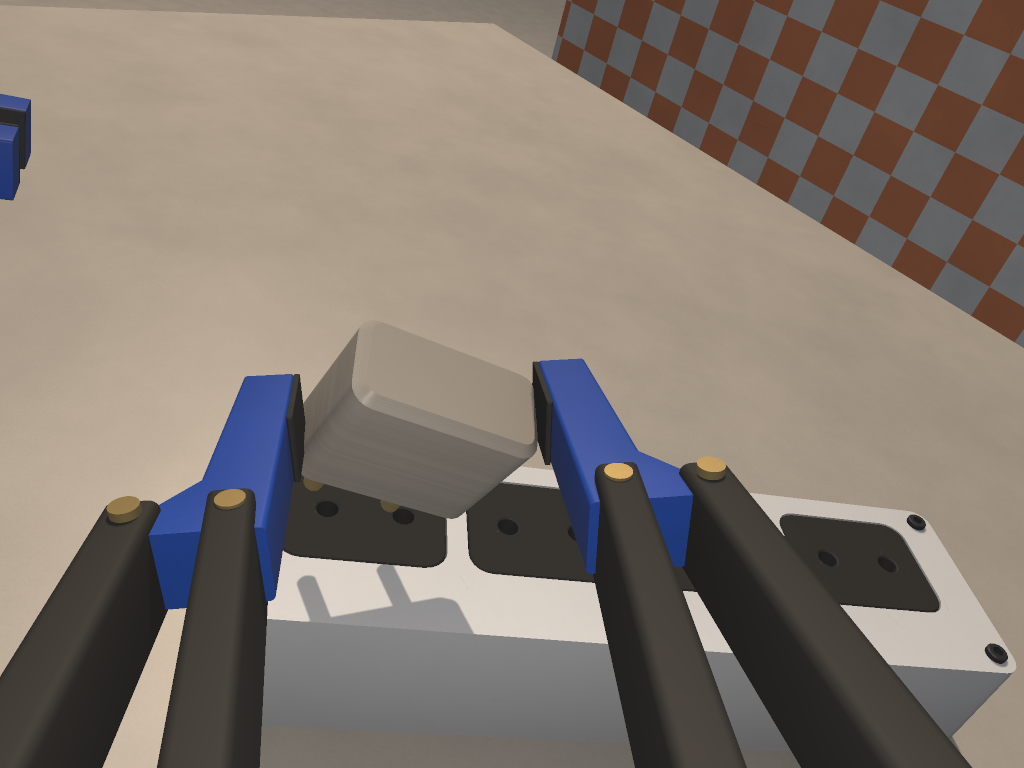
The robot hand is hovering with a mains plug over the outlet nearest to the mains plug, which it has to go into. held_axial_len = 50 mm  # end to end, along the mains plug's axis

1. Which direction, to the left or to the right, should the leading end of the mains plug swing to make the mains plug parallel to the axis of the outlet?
Right
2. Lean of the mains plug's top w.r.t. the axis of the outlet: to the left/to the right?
Right
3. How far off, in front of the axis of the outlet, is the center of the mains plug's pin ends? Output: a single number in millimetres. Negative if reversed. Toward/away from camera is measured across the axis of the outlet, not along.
+9.6
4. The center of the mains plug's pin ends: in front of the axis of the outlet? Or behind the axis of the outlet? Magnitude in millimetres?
9.6 mm in front
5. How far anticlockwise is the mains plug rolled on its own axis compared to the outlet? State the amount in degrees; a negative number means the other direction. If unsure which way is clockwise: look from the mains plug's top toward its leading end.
+2
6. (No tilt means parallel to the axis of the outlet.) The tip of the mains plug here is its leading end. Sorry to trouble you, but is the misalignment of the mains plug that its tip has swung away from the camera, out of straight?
Yes
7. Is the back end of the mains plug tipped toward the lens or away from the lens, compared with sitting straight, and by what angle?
Toward the lens, 15°
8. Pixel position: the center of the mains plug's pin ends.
(350, 494)
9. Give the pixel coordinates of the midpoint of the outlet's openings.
(366, 511)
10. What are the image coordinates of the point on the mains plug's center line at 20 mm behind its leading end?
(388, 455)
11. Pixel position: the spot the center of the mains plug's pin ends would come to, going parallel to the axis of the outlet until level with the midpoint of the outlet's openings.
(343, 537)
